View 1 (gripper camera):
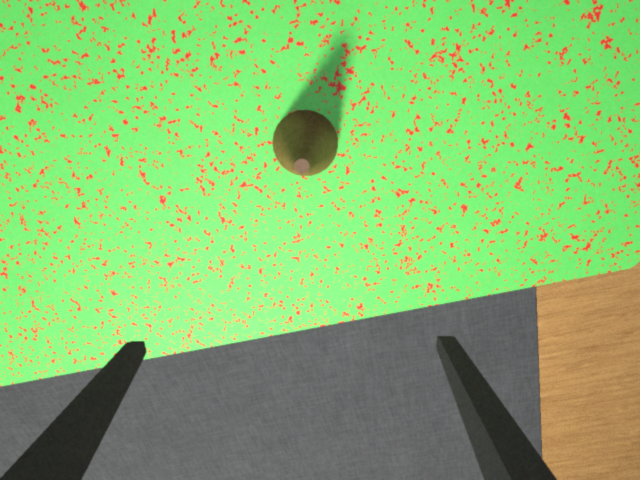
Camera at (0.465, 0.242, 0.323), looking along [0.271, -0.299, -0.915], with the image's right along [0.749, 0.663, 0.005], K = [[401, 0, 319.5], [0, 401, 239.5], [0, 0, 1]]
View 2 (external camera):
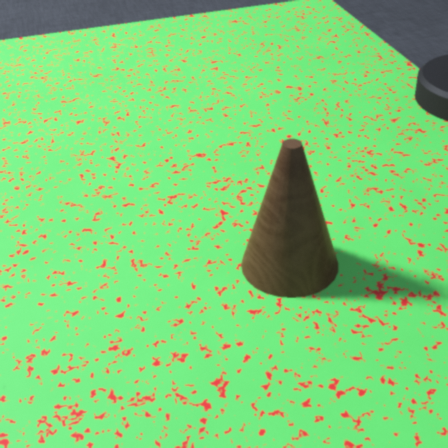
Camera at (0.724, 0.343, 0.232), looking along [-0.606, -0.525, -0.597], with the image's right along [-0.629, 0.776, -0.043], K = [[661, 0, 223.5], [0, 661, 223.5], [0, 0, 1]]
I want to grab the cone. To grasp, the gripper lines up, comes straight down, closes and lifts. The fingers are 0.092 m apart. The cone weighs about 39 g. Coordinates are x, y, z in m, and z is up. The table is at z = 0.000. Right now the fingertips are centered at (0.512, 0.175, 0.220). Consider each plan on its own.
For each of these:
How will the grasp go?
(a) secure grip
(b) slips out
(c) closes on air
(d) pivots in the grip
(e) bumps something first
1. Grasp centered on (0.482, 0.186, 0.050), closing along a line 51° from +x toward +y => b
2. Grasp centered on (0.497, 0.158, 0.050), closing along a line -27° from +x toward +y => c
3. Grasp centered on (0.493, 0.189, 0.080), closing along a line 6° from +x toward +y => c
